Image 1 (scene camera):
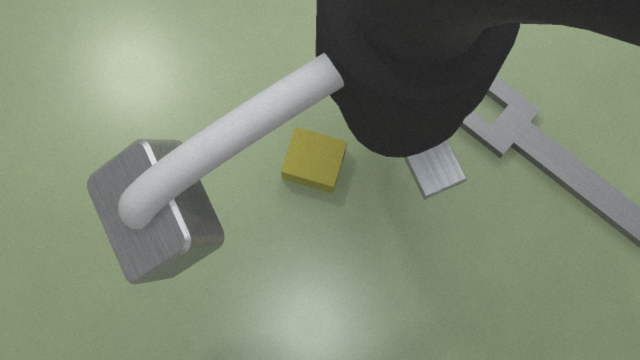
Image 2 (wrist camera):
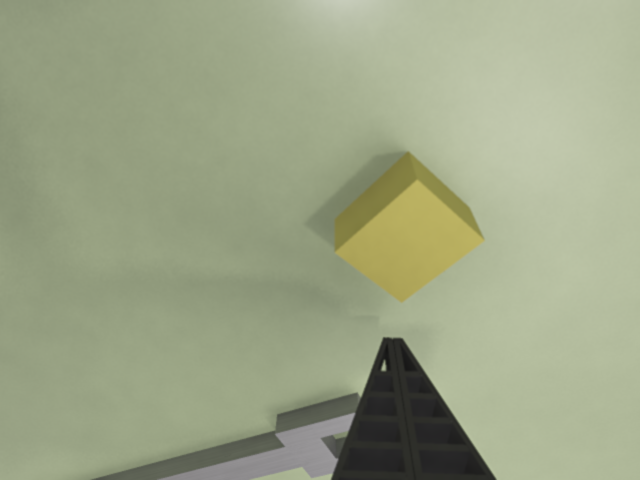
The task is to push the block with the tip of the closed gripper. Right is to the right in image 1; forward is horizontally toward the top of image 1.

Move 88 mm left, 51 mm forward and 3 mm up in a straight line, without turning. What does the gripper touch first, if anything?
Nothing
